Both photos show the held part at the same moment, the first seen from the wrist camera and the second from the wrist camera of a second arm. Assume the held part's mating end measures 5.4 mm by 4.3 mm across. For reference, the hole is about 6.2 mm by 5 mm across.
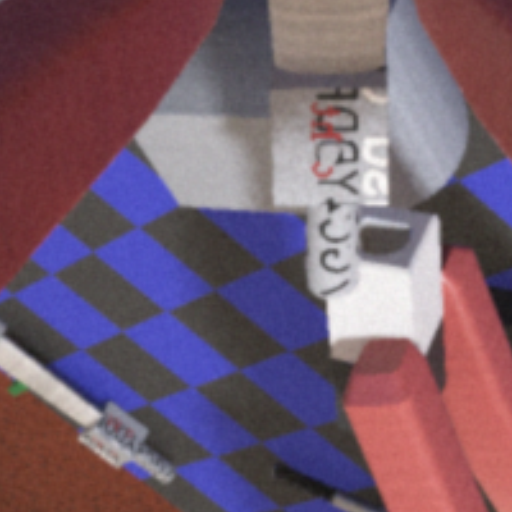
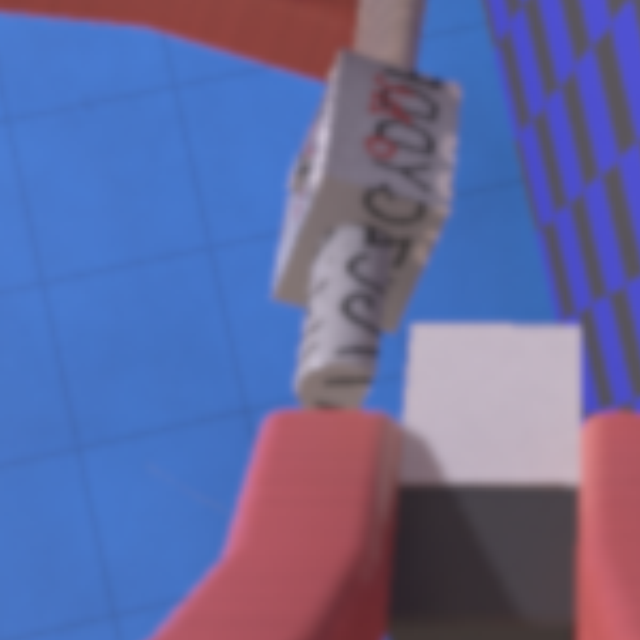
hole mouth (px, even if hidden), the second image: (497, 384)
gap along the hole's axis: 1.1 mm
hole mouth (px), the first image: (381, 234)
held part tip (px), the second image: (339, 394)
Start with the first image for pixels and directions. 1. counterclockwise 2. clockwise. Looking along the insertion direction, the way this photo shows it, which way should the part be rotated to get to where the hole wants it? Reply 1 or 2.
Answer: 2
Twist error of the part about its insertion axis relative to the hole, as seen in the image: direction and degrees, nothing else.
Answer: counterclockwise 20°
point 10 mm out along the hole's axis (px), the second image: (502, 280)
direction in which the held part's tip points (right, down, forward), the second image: [0.00, 0.63, -0.77]
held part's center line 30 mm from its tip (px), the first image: (329, 28)
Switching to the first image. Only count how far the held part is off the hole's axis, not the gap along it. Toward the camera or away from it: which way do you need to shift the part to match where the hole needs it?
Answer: Away
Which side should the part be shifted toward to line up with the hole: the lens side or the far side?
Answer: the far side
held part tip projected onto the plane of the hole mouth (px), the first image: (334, 290)
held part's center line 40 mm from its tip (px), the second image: (392, 10)
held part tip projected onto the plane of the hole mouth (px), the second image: (338, 407)
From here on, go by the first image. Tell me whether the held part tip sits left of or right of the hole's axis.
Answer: left
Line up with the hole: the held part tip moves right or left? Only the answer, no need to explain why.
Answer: right
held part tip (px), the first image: (333, 281)
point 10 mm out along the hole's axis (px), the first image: (376, 156)
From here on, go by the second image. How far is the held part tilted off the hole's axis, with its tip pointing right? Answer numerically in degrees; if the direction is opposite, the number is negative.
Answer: -1
